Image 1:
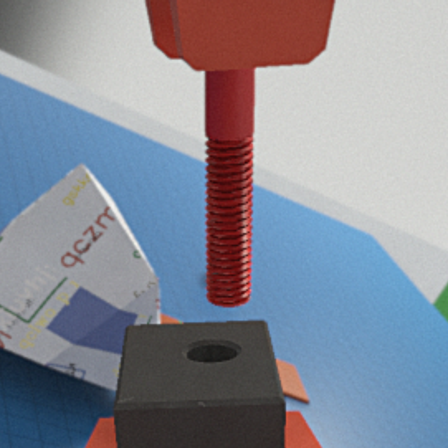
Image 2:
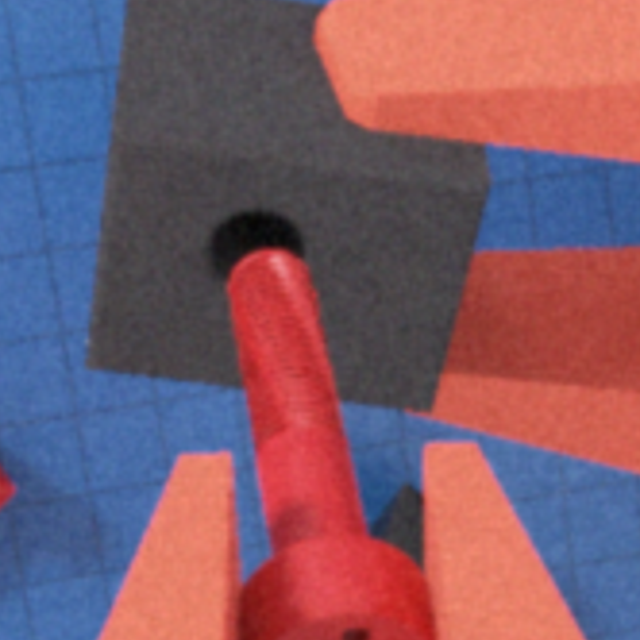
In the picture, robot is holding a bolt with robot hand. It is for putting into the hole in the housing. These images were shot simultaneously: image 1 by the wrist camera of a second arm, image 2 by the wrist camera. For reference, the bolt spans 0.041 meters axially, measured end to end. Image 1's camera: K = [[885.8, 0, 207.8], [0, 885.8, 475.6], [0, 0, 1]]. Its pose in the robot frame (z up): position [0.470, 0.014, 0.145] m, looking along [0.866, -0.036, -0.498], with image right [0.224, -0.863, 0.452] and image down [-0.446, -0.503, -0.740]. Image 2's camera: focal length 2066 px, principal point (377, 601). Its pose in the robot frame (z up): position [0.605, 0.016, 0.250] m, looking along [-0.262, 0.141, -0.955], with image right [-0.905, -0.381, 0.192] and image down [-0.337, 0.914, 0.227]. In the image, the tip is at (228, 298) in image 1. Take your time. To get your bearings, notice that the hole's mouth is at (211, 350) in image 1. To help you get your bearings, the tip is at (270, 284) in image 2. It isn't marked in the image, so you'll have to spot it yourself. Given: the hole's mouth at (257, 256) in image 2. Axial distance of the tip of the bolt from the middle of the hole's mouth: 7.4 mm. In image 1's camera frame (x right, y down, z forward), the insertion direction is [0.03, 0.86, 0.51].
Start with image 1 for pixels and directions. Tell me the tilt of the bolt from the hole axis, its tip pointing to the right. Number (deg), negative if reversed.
-1
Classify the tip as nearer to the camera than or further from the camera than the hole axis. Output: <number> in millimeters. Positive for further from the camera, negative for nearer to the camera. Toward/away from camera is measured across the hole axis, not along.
-0.4
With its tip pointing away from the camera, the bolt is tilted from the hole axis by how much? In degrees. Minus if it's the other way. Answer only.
5
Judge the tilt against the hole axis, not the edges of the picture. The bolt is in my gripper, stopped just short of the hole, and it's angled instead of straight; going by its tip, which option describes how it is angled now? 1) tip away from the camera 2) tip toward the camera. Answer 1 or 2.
1
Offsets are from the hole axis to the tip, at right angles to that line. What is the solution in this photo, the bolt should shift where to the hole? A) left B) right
A
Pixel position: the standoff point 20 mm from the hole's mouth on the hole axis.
(207, 200)
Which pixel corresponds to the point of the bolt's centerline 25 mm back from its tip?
(229, 95)
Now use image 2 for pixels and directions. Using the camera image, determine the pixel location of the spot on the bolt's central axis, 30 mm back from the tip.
(321, 556)
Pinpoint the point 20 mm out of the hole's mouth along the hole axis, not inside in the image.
(258, 417)
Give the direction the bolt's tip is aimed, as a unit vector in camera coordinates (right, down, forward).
[-0.14, -0.65, 0.75]
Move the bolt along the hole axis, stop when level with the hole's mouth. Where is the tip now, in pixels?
(269, 229)
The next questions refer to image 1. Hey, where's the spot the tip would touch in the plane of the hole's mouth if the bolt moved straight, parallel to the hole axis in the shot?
(229, 351)
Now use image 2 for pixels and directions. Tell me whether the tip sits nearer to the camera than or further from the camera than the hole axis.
Nearer
